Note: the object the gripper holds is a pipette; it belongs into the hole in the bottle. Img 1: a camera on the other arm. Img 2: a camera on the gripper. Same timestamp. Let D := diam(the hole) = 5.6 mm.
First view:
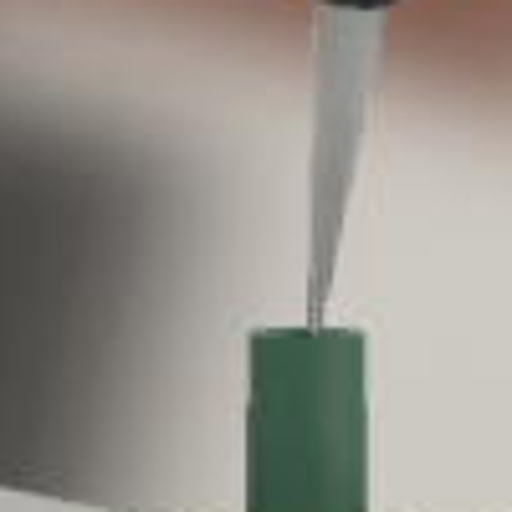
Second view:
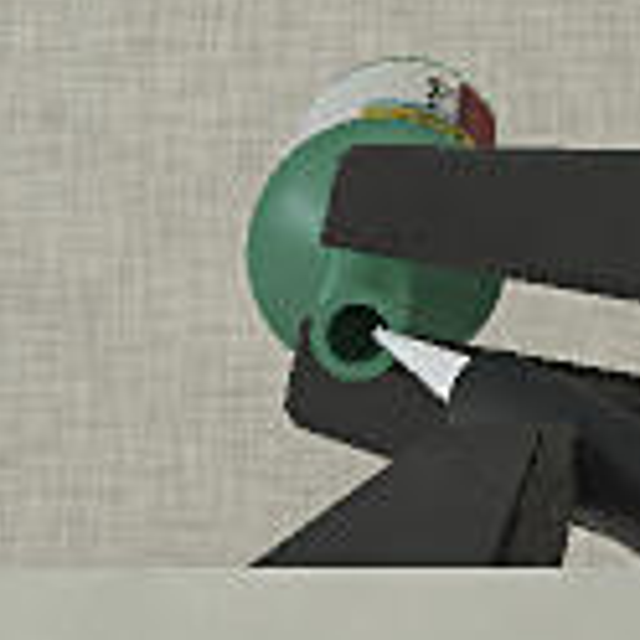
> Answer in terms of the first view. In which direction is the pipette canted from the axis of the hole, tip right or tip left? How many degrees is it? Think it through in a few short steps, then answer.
Tip at (314, 330)
20 mm back along its center line: (344, 64)
If it were straight, that would be at (314, 42)
The difference has a component of 28.8 px right
At about 14.64 px/mm, that's 28.8 / 14.64 = 2.0 mm
Its back end leans asin(2.0 / 20) = 6° that way, so its tip points left
Final answer: 6° left
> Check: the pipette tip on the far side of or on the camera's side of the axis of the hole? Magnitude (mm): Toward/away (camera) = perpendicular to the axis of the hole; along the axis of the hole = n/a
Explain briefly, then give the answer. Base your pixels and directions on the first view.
The first view: tip at (314, 330), hole at (307, 332)
The second view: tip at (379, 333), hole at (356, 334)
Let g be the gap along the axis, d the offset away from the first view's camera, and s the offset to the right in the first view
s ≈ 0.5 mm
In the first view it looks 0.1 mm out along the axis: 0.99 g + 0.1 d = 0.1
In the second view it looks 2.0 mm across the axis (right is positive): -1.0 d - 0.04 s = 2.0
Solving: g = 0.3 mm, d = -2.0 mm
Final answer: 2.0 mm to the camera's side
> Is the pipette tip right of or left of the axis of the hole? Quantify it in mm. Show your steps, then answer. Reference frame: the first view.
Tip at (314, 330), hole at (307, 332)
Gap along the axis ≈ 0.4 mm
Pushed straight in, it lands at (314, 335)
Its miss has a component of 7.4 px right
Scale that way ≈ 14.3 px/mm
Offset = 7.4 / 14.3 = 0.5 mm
Final answer: 0.5 mm right
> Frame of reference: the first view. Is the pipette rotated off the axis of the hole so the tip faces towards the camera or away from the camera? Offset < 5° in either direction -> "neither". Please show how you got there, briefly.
If it were straight, the pipette would be seen about 84° from end-on
It's seen about 61° from end-on
Its back end leans 84 - 61 = 23° towards the camera, so its tip points away from the camera
Final answer: away
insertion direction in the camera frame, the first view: [0.00, 1.00, -0.07]
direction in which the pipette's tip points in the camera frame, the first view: [-0.10, 0.94, 0.32]
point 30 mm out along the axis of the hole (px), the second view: (331, 430)
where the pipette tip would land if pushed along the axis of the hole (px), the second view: (379, 332)
